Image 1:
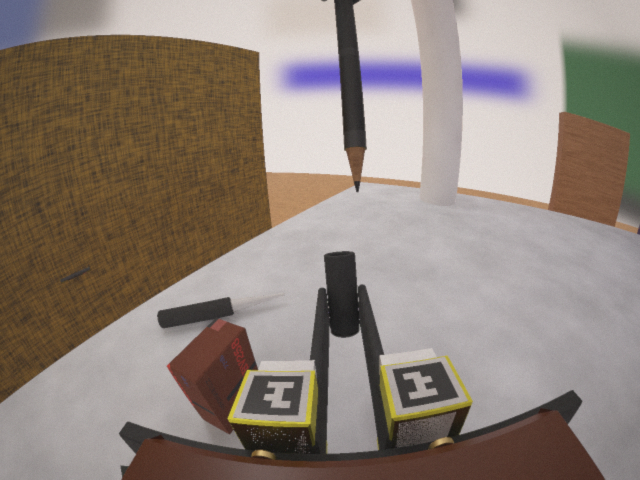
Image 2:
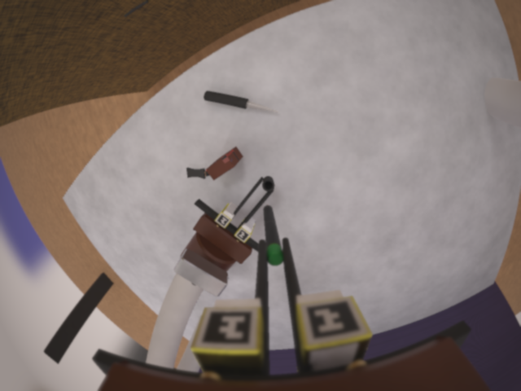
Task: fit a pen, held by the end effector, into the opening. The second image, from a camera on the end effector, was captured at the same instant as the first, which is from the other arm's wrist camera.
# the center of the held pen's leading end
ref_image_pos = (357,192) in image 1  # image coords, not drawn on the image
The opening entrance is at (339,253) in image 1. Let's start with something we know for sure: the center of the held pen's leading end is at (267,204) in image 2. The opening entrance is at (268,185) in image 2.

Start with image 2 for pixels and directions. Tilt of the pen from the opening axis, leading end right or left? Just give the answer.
Left

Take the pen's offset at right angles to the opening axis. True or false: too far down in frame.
True

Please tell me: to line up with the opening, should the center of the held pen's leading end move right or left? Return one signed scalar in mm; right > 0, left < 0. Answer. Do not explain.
+1.4

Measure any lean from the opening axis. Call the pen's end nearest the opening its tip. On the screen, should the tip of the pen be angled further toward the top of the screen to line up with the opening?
No
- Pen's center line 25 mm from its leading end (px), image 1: (354,132)
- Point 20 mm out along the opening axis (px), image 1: (335,210)
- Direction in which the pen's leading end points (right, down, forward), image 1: [0.04, 0.99, 0.12]
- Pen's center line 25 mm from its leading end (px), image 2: (268,211)
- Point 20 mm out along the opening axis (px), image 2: (268,188)
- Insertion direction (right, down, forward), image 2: [0.01, -0.21, 0.98]
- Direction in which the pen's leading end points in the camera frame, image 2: [-0.03, -0.24, 0.97]
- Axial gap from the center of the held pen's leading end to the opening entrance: 26.2 mm
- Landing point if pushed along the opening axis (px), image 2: (267,199)
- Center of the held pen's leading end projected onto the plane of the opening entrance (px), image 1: (362,257)
